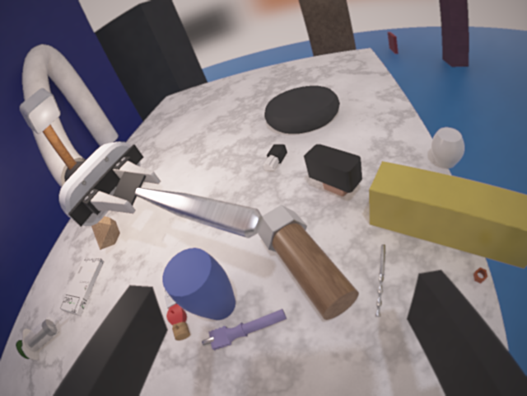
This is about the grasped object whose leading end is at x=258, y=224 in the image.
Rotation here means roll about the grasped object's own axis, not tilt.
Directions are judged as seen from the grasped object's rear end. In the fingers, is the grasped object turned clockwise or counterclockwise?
clockwise
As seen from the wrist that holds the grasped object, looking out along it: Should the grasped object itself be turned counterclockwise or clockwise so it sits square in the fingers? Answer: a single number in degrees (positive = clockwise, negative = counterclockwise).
-19
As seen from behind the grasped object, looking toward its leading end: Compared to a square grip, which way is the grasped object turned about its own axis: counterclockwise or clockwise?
clockwise
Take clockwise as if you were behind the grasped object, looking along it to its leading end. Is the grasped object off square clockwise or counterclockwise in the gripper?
clockwise
